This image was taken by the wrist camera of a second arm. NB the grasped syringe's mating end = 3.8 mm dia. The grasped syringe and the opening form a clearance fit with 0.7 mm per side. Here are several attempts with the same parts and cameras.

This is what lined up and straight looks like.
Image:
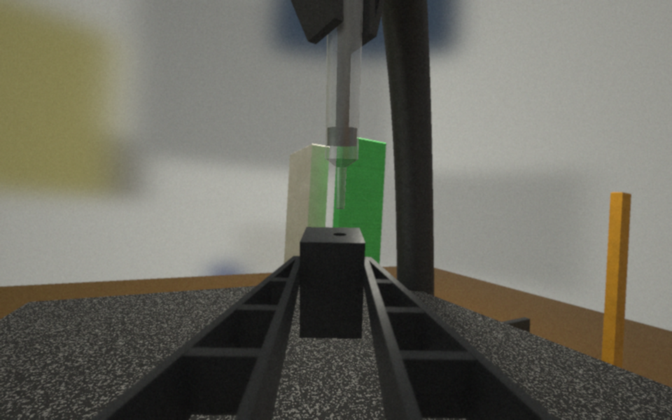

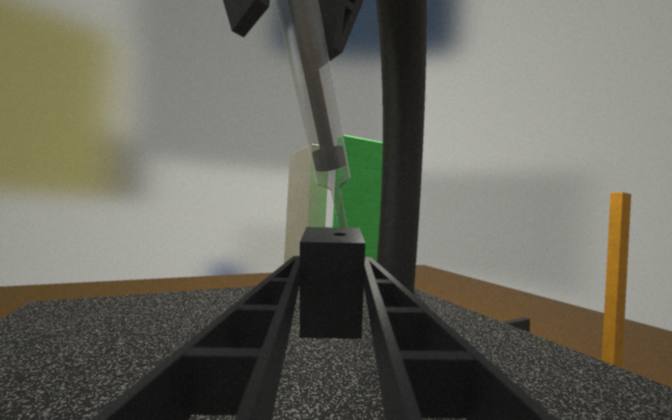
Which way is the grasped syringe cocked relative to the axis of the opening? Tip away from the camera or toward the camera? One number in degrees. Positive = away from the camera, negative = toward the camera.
13

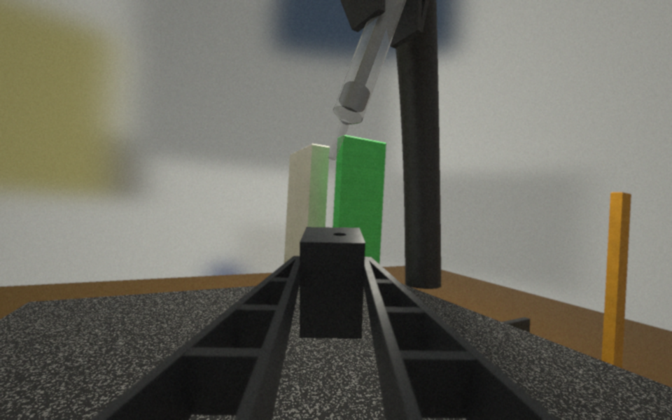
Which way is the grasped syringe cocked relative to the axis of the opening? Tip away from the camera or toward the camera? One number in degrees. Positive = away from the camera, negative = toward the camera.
-18
